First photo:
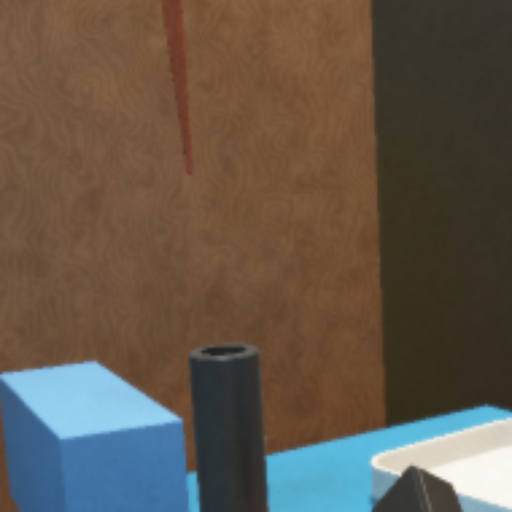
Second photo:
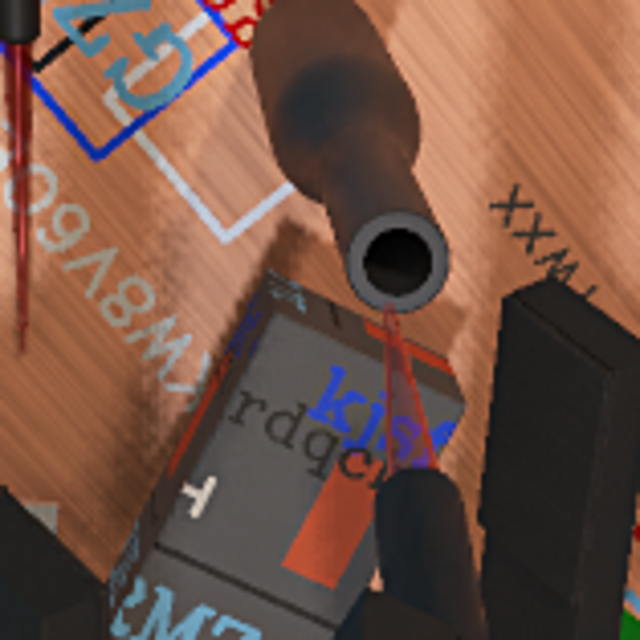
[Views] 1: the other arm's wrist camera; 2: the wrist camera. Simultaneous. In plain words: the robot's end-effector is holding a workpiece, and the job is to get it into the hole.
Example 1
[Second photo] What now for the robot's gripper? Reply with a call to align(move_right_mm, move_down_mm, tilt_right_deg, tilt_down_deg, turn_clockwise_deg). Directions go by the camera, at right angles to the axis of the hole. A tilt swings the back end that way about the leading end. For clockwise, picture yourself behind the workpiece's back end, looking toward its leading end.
align(3.7, 2.4, 2, -5, 0)
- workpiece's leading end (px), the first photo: [190, 174]
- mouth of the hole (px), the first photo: [223, 350]
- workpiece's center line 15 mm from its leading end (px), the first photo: [180, 82]
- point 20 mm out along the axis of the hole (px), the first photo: [216, 233]
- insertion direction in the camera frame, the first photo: [0.07, 0.97, 0.21]
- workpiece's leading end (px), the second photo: [389, 306]
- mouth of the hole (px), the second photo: [398, 262]
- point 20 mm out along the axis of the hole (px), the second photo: [415, 305]
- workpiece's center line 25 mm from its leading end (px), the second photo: [401, 392]
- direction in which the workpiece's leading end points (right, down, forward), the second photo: [-0.06, -0.45, 0.89]
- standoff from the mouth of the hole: 29.9 mm
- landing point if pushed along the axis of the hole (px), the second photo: [365, 242]
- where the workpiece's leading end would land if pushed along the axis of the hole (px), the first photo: [201, 349]
